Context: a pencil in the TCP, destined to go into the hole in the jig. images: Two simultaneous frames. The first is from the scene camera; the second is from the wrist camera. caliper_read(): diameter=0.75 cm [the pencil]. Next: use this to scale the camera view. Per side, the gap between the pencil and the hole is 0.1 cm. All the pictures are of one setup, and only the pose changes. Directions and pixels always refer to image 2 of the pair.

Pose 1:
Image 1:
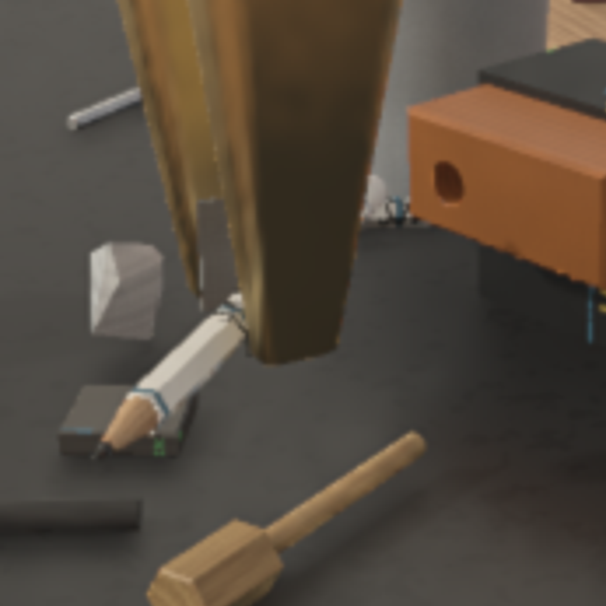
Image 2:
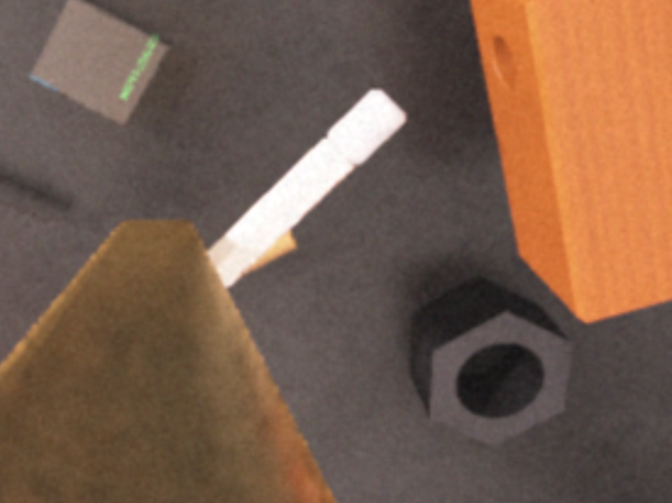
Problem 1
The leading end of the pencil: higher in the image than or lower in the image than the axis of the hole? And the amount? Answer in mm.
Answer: 0.9 mm lower
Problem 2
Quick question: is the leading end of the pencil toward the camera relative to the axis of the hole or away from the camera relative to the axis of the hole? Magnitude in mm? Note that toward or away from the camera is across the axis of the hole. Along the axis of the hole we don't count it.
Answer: 3.9 mm toward
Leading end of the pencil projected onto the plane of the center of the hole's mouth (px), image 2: x=513, y=65

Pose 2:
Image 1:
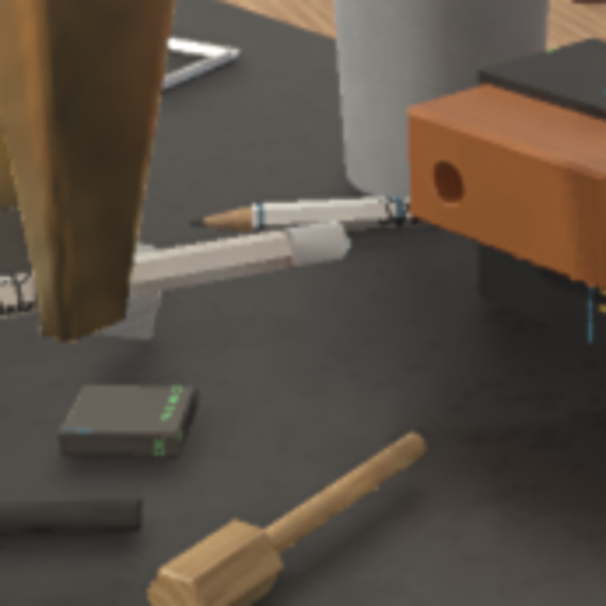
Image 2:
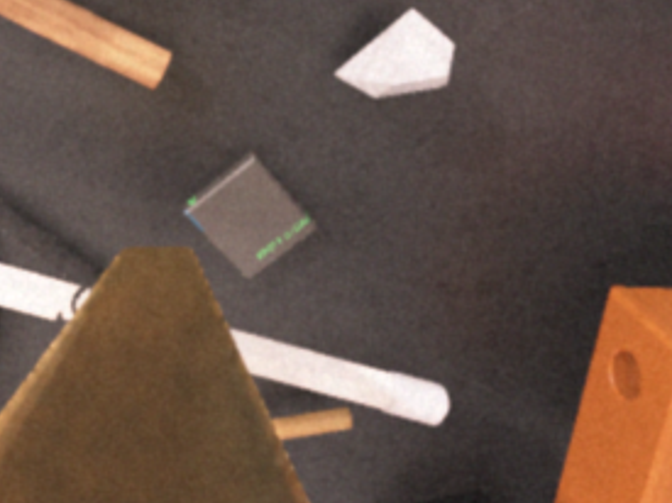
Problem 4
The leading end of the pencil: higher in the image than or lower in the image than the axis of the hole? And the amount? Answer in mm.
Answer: 6.5 mm lower
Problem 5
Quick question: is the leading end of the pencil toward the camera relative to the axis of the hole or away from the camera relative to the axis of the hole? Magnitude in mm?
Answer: 5.0 mm away
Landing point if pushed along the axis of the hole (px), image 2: x=614, y=409
